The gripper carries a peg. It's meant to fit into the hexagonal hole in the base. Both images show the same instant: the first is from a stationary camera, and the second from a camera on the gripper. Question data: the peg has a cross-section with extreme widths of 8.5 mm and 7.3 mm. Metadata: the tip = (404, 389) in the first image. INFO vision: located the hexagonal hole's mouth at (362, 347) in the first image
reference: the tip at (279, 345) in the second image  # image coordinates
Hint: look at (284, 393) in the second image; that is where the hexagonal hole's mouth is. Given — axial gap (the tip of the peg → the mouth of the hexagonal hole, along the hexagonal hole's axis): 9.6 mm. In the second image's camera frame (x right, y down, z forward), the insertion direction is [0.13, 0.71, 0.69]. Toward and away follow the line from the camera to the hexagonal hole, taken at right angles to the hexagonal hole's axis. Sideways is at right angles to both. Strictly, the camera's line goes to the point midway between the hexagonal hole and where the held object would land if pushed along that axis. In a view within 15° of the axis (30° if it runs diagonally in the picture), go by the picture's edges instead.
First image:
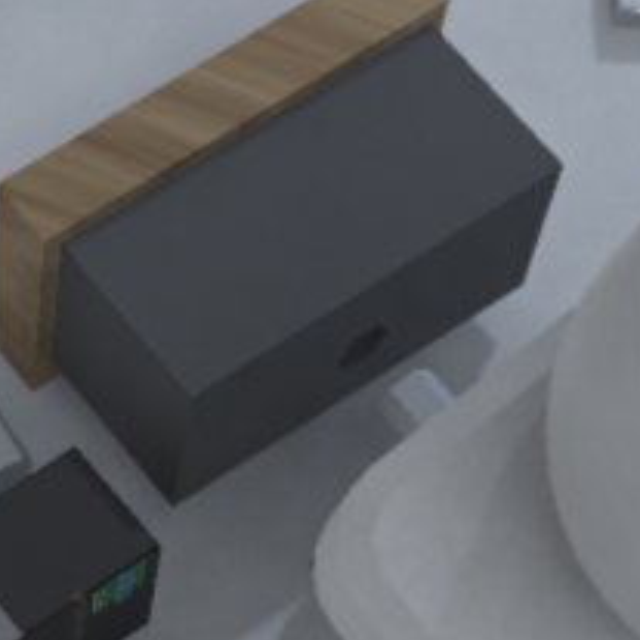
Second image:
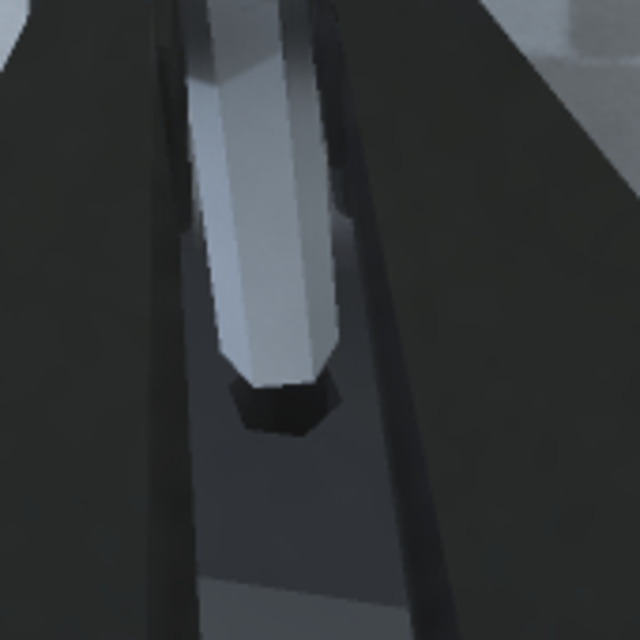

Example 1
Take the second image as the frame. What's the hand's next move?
Turn the peg 17 deg clockwise, as seen from its back end. Shift the peg 3.5 mm away from the camera. Then push it straight in.
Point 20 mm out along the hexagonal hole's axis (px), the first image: (455, 453)
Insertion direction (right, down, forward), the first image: [-0.58, -0.74, 0.35]
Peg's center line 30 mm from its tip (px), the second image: (246, 37)
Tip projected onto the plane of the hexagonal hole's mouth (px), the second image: (288, 429)
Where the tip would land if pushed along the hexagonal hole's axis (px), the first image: (360, 338)
